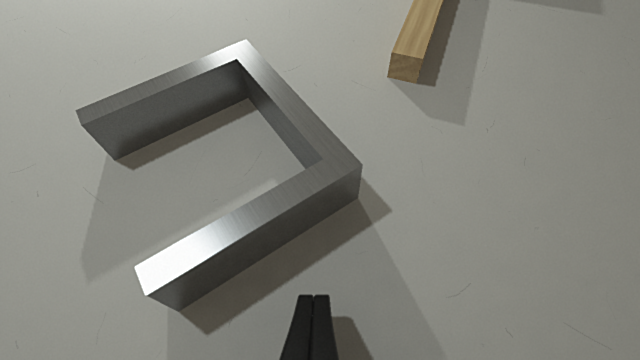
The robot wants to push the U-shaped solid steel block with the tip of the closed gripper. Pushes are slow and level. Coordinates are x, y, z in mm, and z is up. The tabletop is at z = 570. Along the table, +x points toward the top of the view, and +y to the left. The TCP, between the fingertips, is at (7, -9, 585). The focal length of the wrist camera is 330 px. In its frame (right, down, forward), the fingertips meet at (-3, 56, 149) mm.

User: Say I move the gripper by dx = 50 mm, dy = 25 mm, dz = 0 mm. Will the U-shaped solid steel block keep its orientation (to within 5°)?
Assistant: Yes

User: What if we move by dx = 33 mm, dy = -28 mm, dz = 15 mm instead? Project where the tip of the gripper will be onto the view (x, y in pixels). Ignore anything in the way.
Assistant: (373, 223)

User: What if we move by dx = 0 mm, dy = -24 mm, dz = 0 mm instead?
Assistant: (368, 304)

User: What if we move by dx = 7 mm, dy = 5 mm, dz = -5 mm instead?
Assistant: (304, 292)

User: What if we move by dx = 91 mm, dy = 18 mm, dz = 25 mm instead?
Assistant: (281, 117)

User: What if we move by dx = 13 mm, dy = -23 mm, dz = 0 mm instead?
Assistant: (364, 274)
